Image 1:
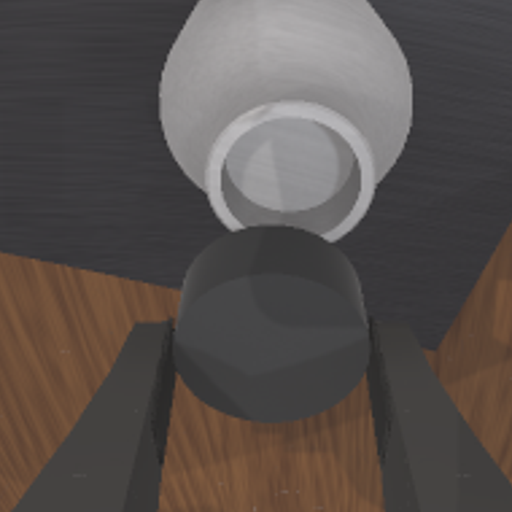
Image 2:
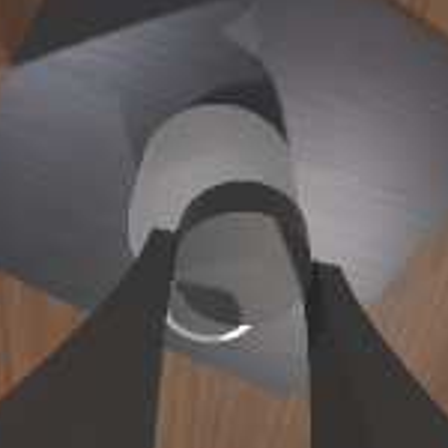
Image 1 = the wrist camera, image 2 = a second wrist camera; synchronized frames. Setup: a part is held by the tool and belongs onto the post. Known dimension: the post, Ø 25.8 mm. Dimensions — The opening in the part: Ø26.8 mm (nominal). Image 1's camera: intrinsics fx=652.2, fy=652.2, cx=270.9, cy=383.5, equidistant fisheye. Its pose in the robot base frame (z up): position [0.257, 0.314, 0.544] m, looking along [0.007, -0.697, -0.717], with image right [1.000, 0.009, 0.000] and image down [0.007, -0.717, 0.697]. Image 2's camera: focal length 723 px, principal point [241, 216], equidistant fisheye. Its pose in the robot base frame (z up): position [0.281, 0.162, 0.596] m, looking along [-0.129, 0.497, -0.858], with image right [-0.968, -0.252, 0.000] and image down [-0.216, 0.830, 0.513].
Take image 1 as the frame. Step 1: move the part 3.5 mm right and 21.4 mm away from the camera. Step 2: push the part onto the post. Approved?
No. That move goes the wrong way. Move the part 3.5 mm right and 21.4 mm towards the camera. Then guide it straight on.
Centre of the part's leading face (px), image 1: [271, 301]
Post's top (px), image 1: [291, 182]
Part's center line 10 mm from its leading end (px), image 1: [271, 340]
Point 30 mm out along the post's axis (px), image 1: [297, 302]
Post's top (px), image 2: [209, 303]
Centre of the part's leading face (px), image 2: [242, 237]
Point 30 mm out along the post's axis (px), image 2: [204, 389]
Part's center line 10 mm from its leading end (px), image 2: [242, 262]
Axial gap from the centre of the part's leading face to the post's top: 1.2 mm
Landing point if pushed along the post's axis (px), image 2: [242, 234]
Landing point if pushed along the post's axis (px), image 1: [271, 297]
